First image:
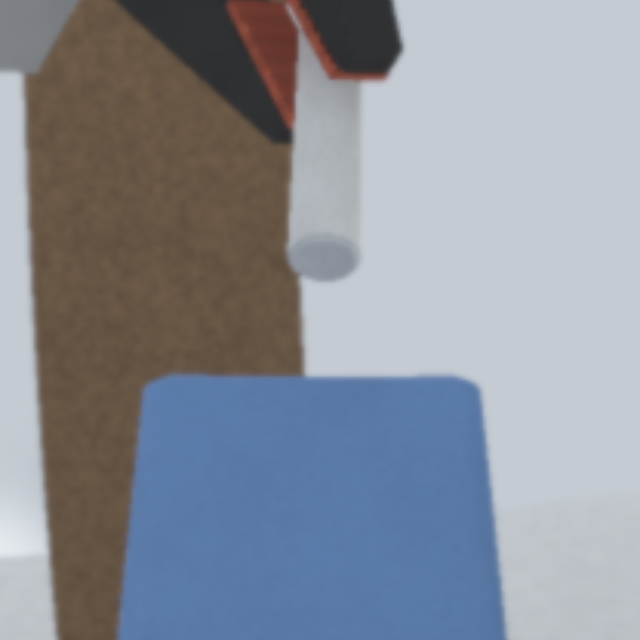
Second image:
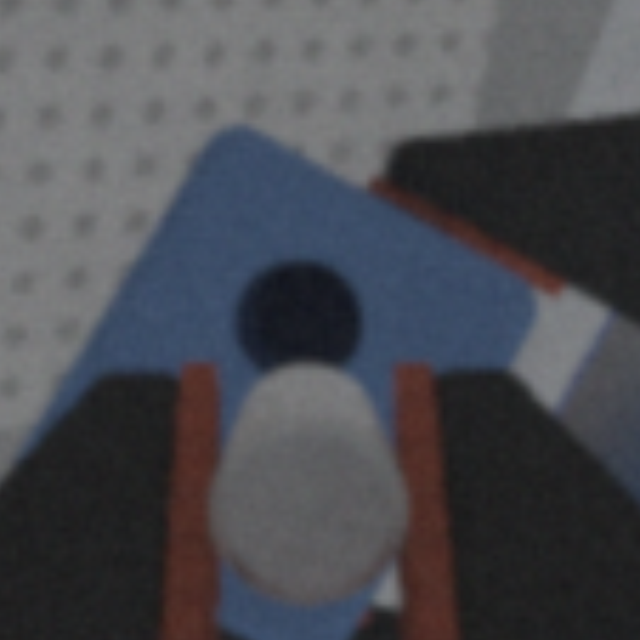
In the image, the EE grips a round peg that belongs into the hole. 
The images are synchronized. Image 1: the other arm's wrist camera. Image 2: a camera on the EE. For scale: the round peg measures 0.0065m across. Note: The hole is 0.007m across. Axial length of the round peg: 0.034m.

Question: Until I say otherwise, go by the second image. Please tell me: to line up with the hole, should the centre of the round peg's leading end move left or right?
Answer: left
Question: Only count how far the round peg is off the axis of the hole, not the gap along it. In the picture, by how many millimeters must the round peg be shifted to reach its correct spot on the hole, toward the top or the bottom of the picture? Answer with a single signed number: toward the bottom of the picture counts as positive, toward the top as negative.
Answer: -4.7 mm
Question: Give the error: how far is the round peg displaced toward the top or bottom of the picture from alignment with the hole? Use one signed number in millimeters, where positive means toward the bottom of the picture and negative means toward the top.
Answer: +4.7 mm
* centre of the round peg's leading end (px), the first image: x=324, y=262
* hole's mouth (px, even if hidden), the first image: x=368, y=453
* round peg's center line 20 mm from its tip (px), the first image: x=328, y=110
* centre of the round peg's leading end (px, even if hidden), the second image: x=307, y=431
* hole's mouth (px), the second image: x=298, y=322
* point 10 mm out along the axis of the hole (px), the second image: x=288, y=328
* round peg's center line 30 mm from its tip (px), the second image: x=308, y=498
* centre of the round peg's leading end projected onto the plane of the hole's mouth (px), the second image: x=324, y=406
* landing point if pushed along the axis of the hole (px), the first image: x=326, y=428
